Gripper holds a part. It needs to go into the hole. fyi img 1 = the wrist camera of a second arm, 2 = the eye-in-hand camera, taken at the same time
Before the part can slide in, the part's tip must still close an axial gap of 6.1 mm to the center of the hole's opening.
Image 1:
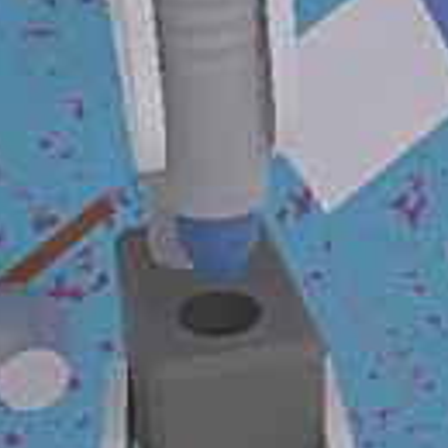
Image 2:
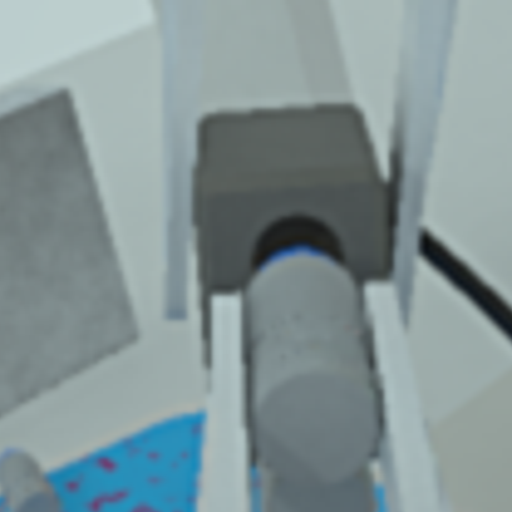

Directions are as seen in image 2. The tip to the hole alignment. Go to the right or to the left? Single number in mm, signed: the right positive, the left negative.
0

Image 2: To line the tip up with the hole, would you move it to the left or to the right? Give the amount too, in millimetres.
0 mm

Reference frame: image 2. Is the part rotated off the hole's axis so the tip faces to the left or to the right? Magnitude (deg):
0 degrees
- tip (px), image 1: (218, 273)
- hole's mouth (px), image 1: (219, 313)
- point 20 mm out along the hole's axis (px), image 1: (212, 178)
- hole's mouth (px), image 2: (297, 258)
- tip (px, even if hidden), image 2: (298, 276)
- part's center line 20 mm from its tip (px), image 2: (305, 337)
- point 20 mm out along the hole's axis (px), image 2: (304, 316)
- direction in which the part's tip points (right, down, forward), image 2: [0.02, -0.23, 0.97]
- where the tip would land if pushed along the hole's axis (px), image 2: (296, 259)
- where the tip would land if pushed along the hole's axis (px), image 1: (220, 312)

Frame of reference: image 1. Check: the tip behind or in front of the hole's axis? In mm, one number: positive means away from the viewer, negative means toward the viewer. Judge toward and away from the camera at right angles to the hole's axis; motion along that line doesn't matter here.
0
